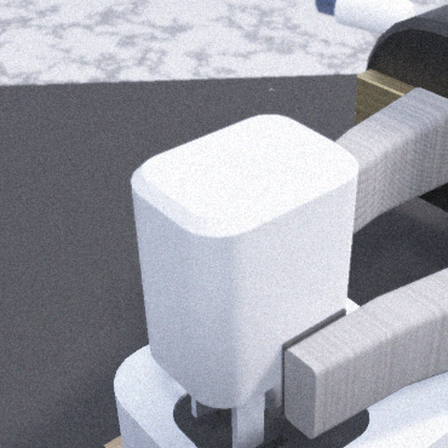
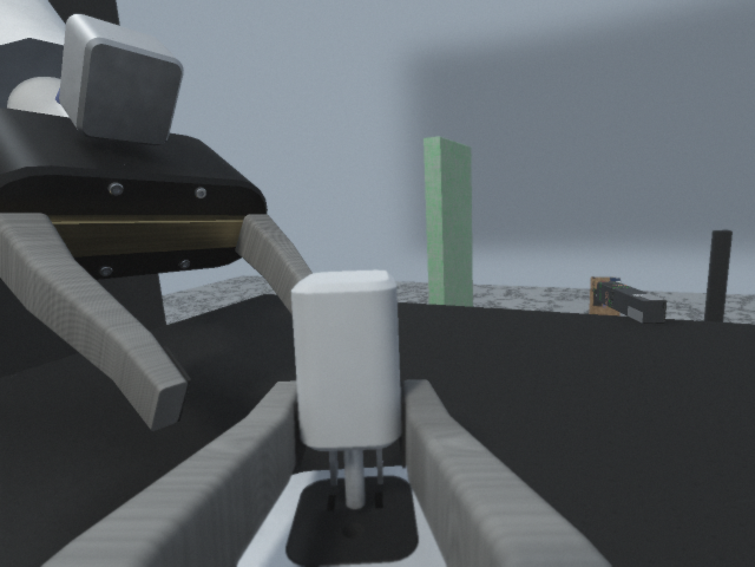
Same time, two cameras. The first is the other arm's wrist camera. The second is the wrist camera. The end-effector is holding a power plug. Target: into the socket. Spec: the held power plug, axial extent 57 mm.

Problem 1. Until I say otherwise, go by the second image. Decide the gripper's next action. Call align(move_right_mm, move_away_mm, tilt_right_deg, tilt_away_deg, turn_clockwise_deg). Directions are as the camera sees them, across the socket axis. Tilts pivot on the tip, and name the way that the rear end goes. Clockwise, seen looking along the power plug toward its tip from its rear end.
align(-1.0, -5.4, -1, 0, 0)
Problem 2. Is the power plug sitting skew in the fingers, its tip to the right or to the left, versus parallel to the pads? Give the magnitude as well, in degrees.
right, 2°
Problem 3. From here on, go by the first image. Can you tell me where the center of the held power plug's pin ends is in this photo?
(248, 415)
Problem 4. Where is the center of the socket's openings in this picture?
(271, 413)
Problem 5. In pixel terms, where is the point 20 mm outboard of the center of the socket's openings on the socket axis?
(273, 341)
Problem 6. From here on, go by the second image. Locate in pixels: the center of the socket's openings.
(354, 514)
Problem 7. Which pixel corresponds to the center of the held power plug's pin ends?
(356, 490)
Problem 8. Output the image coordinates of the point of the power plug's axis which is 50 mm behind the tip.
(347, 304)
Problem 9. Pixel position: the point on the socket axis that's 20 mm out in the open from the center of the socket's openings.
(349, 439)
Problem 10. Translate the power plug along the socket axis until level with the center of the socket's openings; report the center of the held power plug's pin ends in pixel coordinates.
(357, 500)
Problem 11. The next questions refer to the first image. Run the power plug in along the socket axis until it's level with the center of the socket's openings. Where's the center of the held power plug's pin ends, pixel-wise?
(248, 425)
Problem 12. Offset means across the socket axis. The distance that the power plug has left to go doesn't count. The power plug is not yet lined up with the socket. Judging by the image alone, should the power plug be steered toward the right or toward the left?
Toward the right
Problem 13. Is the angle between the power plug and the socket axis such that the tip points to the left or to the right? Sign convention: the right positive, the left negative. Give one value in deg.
+1
